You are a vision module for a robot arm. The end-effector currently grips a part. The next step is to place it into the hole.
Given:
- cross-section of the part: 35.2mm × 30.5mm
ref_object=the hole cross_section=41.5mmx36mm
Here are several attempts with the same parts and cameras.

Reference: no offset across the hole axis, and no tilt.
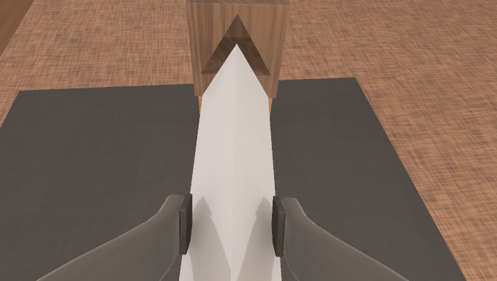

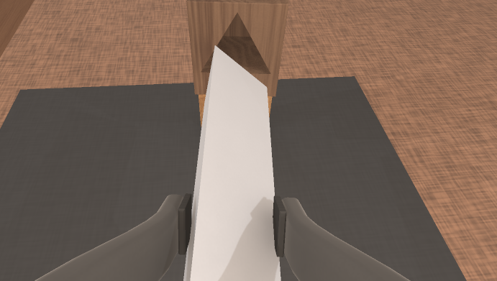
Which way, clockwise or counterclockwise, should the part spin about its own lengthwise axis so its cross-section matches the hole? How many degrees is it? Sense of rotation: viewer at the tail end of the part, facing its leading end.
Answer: 19 deg clockwise

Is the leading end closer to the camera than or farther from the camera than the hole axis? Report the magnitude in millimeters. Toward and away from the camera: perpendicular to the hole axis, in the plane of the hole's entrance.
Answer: 0.2 mm closer

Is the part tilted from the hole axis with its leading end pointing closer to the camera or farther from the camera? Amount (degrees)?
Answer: 0 deg

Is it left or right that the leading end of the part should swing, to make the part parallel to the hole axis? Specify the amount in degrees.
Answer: 0 deg

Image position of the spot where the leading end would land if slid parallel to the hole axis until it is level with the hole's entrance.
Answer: (230, 54)

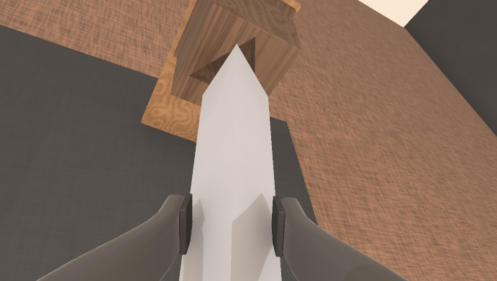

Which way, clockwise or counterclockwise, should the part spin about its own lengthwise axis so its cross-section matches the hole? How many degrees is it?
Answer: 27 deg clockwise

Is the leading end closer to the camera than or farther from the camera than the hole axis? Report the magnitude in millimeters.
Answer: 3.2 mm closer

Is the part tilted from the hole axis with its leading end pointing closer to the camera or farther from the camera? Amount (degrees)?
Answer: 2 deg closer

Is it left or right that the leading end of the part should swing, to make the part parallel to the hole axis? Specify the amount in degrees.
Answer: 2 deg left

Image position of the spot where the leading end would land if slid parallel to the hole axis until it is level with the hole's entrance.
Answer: (235, 68)

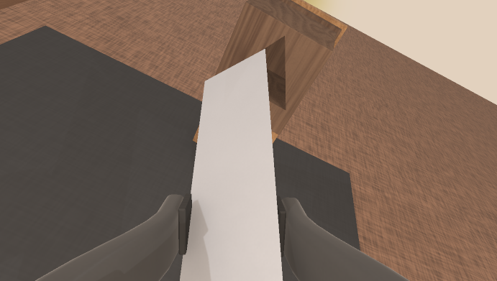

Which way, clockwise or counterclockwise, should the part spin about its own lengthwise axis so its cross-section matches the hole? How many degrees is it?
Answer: 6 deg counterclockwise

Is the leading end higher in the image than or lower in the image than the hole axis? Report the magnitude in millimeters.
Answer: 3.1 mm higher

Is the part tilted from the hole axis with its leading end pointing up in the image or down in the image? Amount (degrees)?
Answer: 15 deg up

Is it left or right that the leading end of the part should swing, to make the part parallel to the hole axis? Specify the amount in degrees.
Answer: 15 deg right

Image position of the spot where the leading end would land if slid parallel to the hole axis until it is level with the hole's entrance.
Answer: (252, 68)

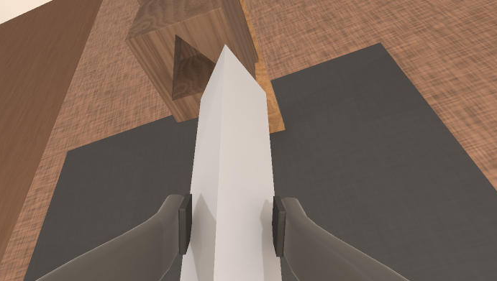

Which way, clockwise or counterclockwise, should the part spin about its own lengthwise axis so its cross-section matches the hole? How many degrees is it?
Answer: 12 deg counterclockwise

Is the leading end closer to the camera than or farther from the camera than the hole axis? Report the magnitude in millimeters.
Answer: 4.3 mm closer

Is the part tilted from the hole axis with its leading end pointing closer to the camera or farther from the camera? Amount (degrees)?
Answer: 0 deg

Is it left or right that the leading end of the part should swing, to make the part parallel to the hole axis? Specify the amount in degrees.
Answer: 0 deg

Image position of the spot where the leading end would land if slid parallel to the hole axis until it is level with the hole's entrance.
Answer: (231, 71)

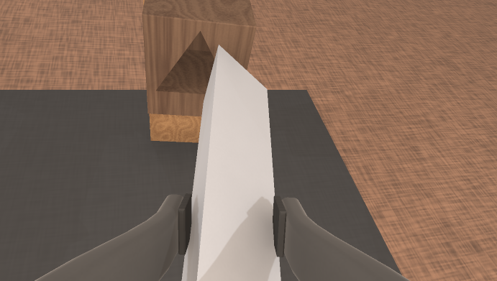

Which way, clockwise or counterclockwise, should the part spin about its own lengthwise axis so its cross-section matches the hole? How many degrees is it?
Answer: 23 deg clockwise

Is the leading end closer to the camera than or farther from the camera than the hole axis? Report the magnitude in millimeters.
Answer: 2.6 mm farther

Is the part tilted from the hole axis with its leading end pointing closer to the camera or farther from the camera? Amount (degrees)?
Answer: 1 deg farther

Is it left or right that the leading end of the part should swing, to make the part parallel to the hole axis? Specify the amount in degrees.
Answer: 6 deg left

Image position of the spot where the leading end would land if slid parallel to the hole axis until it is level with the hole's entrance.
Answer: (229, 77)

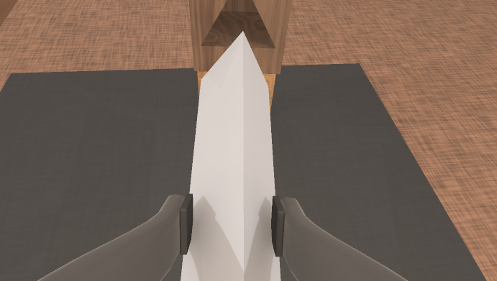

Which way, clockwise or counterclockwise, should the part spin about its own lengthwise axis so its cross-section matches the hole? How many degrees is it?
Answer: 5 deg counterclockwise

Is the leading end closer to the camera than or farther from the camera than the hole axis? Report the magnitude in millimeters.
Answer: 8.3 mm farther

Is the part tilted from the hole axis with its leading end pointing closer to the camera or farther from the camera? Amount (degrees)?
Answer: 6 deg closer

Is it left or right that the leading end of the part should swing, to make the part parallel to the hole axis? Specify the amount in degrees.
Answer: 0 deg

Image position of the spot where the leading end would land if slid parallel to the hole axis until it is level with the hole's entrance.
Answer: (238, 41)

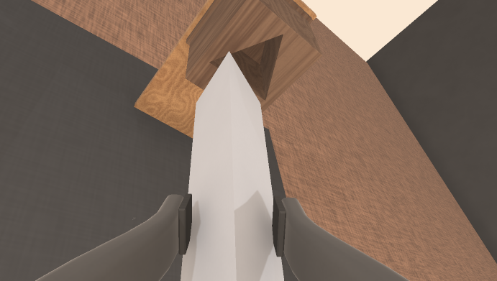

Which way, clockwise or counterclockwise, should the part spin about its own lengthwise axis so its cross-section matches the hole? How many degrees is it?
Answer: 37 deg clockwise

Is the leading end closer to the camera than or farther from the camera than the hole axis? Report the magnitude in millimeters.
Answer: 1.5 mm farther

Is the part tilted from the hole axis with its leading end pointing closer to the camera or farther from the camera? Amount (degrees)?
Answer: 0 deg

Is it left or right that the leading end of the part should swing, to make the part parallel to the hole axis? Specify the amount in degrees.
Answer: 0 deg

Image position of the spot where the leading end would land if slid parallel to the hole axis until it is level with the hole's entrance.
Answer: (228, 71)
